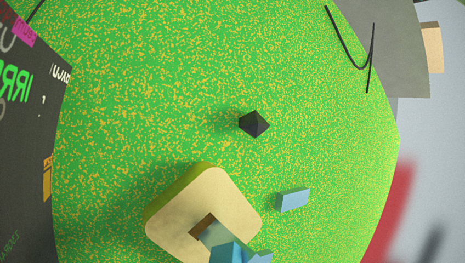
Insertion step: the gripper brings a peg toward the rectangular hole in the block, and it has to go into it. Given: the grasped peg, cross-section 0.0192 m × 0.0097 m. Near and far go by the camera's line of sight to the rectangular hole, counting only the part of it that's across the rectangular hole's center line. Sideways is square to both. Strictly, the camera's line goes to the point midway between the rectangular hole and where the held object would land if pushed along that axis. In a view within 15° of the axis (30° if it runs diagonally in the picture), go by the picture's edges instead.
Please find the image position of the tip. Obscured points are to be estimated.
[210, 231]
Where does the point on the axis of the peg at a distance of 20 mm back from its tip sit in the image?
[225, 246]
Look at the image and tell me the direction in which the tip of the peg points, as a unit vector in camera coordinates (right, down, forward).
[-0.57, -0.13, 0.81]
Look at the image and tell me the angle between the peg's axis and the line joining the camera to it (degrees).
46
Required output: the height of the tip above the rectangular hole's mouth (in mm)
1
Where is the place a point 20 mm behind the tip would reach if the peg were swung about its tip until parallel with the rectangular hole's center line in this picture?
[223, 246]
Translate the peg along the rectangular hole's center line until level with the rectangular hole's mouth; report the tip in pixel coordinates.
[209, 230]
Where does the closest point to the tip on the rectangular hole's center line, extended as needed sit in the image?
[204, 227]
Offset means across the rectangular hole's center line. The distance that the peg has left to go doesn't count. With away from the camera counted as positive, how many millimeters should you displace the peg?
-6 mm
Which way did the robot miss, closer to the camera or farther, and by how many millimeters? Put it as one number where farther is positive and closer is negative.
+6 mm
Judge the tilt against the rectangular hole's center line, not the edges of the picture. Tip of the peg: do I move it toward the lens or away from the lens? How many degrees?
Away from the lens, 4°
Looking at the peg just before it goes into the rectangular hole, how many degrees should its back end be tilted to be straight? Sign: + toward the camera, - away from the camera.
+4°
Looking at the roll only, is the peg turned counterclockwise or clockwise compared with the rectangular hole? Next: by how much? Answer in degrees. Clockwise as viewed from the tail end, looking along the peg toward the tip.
1 deg clockwise
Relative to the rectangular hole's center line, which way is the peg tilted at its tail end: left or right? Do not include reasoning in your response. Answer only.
Right
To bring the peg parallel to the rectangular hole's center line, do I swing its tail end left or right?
Left
